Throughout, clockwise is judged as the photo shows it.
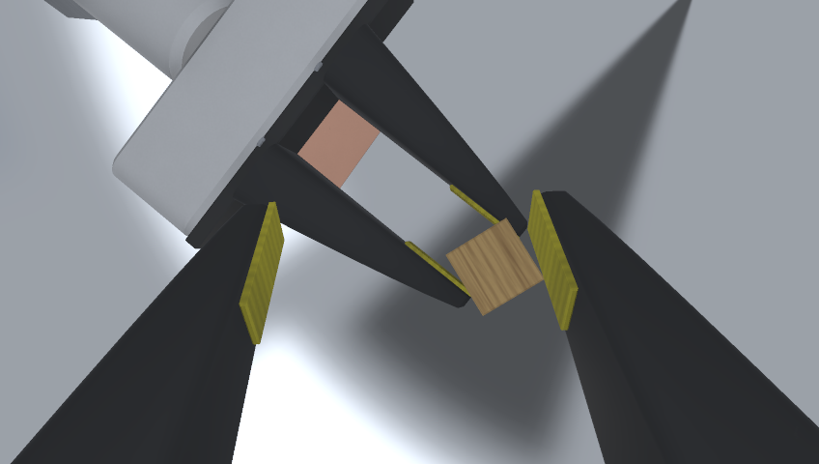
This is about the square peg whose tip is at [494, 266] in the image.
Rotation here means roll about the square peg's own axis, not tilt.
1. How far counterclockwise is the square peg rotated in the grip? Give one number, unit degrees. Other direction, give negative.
-20
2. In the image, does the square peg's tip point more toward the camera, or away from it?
toward
